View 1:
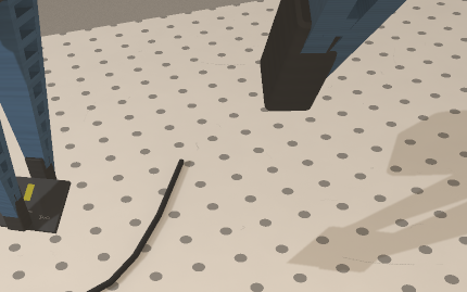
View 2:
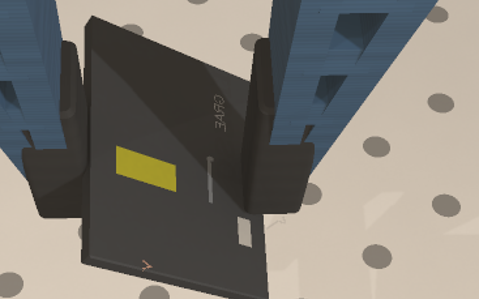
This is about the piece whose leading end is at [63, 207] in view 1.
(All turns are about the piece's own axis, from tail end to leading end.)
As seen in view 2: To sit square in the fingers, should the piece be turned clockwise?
No
